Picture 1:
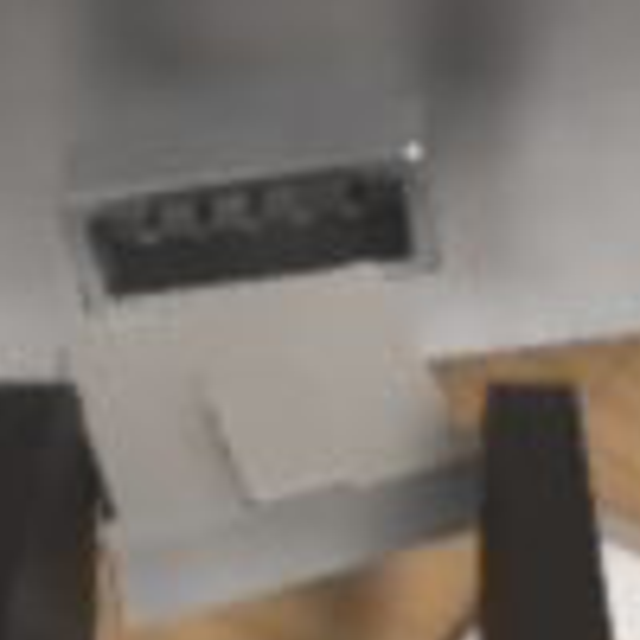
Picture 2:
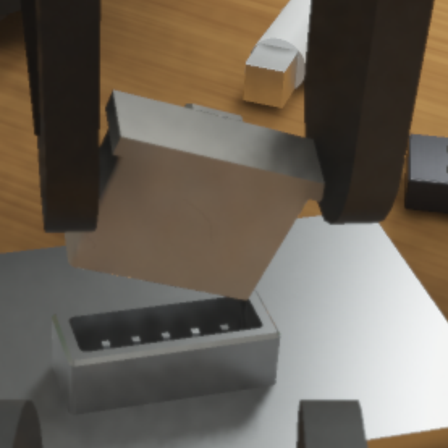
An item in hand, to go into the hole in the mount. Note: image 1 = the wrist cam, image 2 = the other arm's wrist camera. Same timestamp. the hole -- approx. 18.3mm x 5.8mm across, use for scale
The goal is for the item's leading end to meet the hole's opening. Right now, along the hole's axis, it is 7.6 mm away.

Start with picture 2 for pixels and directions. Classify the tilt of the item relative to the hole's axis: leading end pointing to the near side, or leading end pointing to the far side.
Far side

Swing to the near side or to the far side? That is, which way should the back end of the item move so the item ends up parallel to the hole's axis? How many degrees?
7.5° to the far side

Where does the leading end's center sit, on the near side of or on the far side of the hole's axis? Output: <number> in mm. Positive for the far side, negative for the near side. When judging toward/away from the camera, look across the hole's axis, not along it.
-1.4

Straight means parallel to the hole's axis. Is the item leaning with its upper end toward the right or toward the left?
Its upper end is leaning toward the right.

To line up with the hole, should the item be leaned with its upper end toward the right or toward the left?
Its upper end should be leaned toward the left.

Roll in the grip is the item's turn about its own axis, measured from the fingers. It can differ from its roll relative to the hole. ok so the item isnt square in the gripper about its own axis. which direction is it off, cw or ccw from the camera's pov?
ccw

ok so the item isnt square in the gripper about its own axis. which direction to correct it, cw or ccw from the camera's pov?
cw

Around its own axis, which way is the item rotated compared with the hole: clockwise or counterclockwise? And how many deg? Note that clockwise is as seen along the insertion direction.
5.6° clockwise

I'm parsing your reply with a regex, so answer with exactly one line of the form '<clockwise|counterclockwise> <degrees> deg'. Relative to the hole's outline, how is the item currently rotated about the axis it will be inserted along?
clockwise 5.6 deg

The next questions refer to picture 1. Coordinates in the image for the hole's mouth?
[249, 238]

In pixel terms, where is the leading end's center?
[220, 332]

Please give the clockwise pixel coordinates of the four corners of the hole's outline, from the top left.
[82, 217], [401, 173], [416, 259], [105, 301]

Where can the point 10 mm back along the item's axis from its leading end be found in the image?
[273, 462]

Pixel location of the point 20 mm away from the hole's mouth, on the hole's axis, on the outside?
[229, 453]

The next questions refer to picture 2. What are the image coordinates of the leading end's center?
[156, 264]

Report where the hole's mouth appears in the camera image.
[166, 322]

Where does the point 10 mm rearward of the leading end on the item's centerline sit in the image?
[198, 186]

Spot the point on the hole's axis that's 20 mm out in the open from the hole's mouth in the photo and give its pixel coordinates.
[173, 139]

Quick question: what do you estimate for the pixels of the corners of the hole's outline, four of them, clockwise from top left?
[67, 317], [246, 294], [264, 327], [80, 352]

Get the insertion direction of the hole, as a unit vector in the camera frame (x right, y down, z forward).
[-0.06, 0.76, 0.65]

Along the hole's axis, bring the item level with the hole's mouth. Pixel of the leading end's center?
[154, 330]

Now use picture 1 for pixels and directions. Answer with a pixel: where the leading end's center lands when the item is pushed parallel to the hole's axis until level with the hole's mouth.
[228, 257]

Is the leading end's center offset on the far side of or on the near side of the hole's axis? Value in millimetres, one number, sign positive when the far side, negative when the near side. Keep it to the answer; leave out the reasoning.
1.4

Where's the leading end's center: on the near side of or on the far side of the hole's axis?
Far side

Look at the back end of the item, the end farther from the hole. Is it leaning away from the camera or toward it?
Away

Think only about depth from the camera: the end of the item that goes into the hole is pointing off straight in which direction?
Toward the camera
